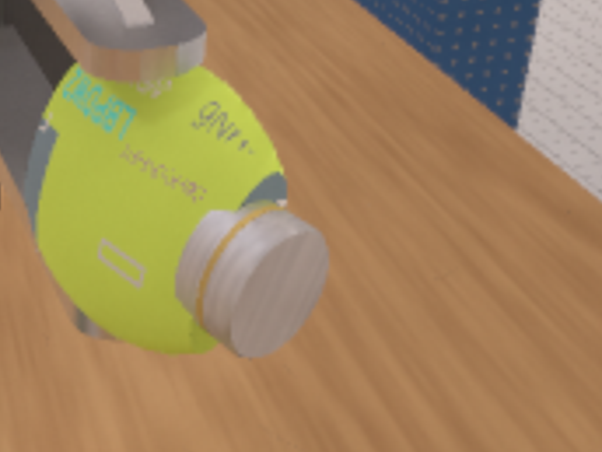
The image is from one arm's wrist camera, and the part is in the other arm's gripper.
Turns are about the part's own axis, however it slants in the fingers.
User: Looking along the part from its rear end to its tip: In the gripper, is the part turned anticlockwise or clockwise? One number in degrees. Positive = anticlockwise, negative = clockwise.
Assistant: 17
